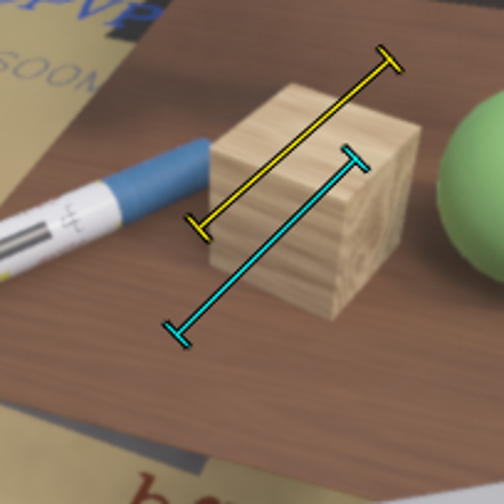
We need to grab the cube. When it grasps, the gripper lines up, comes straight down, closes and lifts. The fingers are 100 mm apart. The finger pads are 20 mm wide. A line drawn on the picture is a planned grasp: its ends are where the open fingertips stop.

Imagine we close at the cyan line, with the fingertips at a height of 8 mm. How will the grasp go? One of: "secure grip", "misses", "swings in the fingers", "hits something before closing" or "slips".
secure grip
